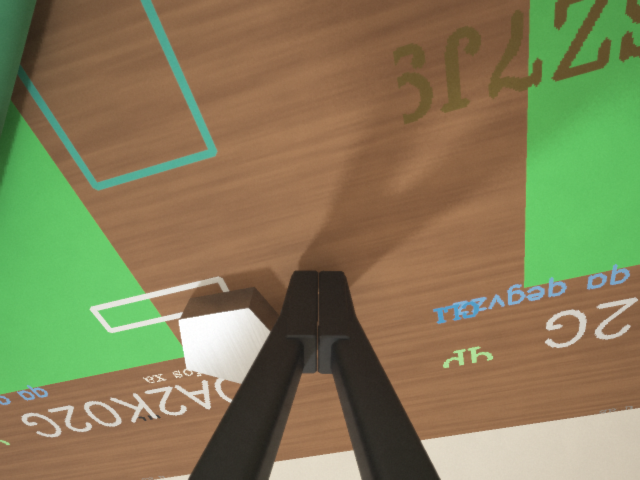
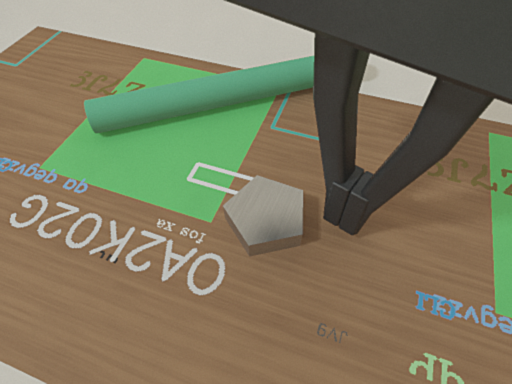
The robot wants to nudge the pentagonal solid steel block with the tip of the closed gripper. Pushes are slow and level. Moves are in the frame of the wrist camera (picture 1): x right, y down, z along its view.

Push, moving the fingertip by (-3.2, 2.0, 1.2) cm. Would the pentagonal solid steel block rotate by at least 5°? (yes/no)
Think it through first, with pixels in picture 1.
The push goes from (318, 287) to (239, 332).
In picture 1, it goes mostly left.
The center of mass is at (234, 337).
The push's line passes through the center of mass.
Pushing left, through the center of mass, slides it with almost no turn.
Answer: no

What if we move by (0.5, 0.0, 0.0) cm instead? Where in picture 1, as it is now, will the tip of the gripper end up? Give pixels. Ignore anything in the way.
(330, 287)

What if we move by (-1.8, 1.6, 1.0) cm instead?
(274, 323)
